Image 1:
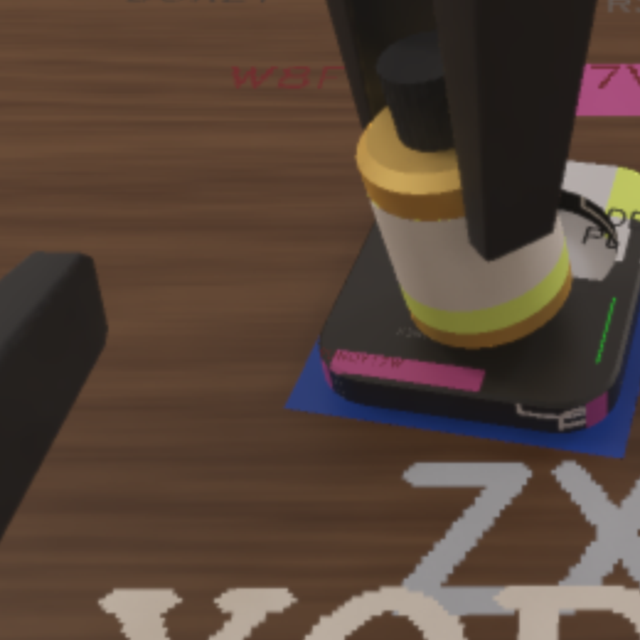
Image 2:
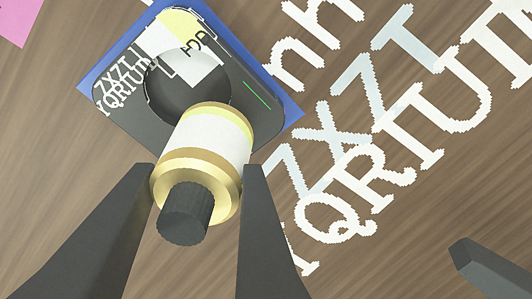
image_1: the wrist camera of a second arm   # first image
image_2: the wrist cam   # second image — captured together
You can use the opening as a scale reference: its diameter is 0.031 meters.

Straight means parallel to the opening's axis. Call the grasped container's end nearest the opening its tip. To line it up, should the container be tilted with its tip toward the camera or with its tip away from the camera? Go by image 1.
Tilt it 3° with its tip away from the camera.
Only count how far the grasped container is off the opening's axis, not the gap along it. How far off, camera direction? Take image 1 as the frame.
15.8 mm too close to the camera.
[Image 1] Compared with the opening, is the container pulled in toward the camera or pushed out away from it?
Pulled in
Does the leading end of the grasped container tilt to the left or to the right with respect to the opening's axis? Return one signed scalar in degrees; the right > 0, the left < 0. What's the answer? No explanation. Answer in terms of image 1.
8
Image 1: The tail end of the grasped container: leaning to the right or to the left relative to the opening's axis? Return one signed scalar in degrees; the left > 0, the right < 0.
8
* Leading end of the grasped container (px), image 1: [493, 296]
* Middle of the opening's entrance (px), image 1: [531, 243]
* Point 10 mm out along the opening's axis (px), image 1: [528, 201]
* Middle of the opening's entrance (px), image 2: [187, 90]
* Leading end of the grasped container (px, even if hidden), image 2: [217, 131]
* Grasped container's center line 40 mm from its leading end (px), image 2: [187, 210]
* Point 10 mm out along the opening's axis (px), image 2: [182, 103]
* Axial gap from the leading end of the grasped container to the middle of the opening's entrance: 3.8 mm
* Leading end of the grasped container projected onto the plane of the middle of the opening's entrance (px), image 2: [218, 126]
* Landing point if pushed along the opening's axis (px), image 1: [494, 312]
